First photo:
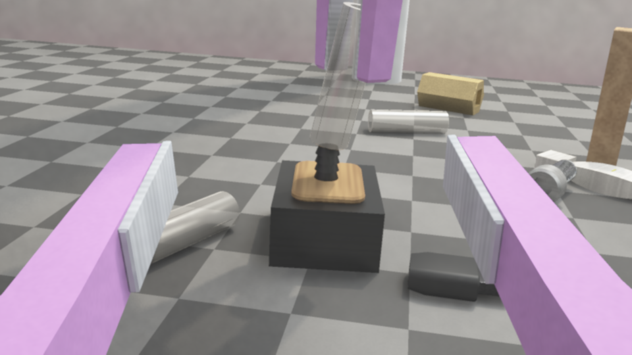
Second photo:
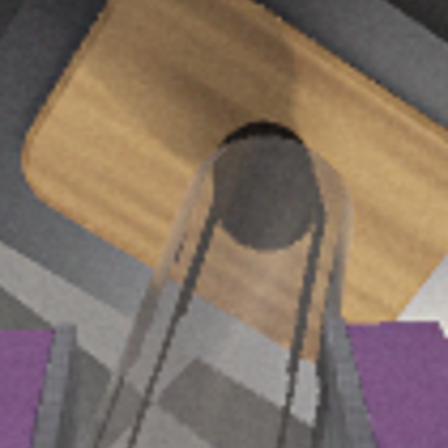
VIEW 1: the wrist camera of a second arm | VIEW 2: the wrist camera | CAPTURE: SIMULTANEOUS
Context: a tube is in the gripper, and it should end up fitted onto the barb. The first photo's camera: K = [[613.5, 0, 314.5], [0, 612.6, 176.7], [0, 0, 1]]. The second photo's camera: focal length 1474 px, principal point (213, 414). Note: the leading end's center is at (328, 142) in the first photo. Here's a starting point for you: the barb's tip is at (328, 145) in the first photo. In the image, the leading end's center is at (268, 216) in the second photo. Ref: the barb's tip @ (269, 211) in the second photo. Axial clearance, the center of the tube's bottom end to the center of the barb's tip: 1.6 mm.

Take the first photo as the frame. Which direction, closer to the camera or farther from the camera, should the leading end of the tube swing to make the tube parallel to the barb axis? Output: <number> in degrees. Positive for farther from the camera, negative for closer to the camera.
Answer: -4
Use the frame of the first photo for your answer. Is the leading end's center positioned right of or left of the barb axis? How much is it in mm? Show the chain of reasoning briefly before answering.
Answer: Leading end at (328, 142), barb at (328, 145)
Gap along the axis ≈ 1.6 mm
Pushed straight on, it lands at (328, 146)
Its miss has a component of 0.1 px right
Scale that way ≈ 2.57 px/mm
Offset = 0.1 / 2.57 = 0.0 mm
Answer: 0.0 mm
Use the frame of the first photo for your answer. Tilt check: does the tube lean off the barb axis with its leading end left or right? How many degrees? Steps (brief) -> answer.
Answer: Leading end at (328, 142)
30 mm back along its center line: (348, 68)
If it were straight, that would be at (333, 64)
The difference has a component of 14.8 px right
At about 2.7 px/mm, that's 14.8 / 2.7 = 5.5 mm
Its back end leans asin(5.5 / 30) = 11° that way, so its leading end points left
Answer: left, 11°
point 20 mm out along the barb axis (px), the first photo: (331, 95)
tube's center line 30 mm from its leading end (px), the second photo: (221, 390)
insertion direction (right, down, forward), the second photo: [-0.02, -0.44, 0.90]
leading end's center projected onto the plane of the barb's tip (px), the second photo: (267, 210)
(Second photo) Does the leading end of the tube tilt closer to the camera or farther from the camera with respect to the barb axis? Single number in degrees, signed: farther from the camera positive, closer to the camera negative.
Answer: -5
